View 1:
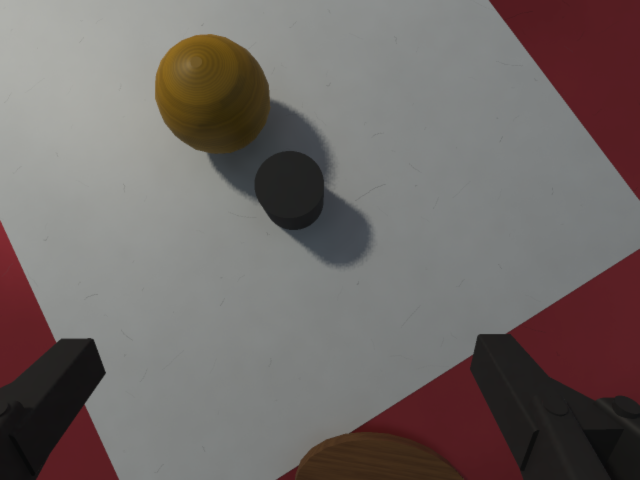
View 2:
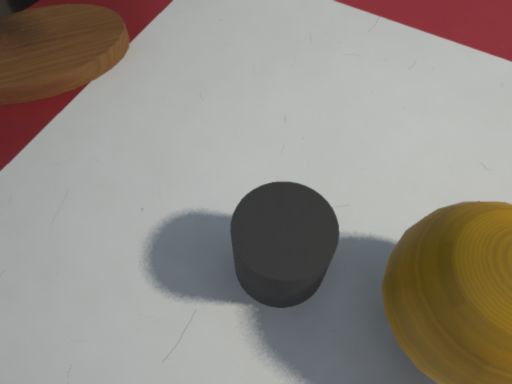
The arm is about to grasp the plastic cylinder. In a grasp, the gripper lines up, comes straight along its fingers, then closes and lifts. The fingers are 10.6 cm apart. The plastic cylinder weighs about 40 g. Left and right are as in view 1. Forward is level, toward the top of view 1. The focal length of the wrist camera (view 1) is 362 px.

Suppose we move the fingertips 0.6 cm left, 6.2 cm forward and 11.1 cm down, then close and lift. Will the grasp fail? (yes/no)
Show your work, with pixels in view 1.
Open fingertips: (209, 223) and (381, 221)
Their height above the table: 1.6 cm
Way in: clear.
The fingers overlap it by 1.2 cm from their tips.
They meet a corner or a slope.
That's too steep for friction to hold.
Answer: yes

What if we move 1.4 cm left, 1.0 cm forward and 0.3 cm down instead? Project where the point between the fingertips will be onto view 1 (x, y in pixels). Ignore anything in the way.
(239, 318)

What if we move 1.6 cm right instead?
(342, 354)
